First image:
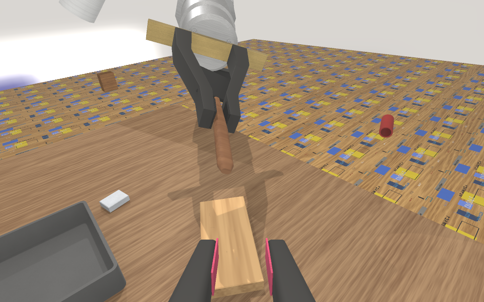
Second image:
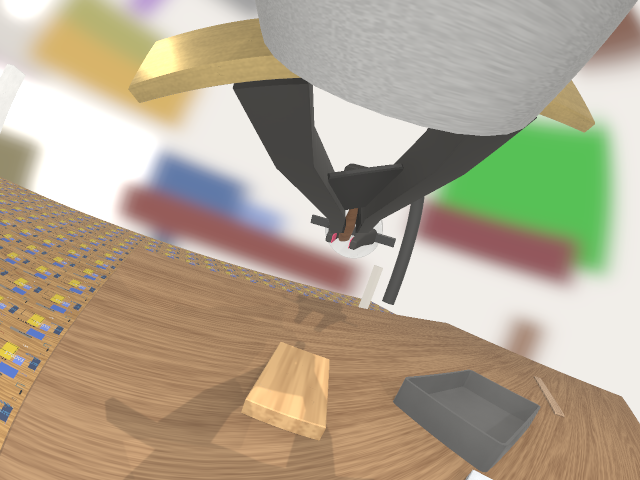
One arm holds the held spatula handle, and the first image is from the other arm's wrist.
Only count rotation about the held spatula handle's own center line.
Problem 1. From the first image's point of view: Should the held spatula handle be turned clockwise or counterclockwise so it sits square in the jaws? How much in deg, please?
10° counterclockwise
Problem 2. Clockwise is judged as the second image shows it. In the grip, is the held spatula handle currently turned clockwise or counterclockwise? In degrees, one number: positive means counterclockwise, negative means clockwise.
+10
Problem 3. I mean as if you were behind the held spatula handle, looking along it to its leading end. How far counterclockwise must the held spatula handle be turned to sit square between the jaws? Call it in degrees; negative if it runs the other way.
-10
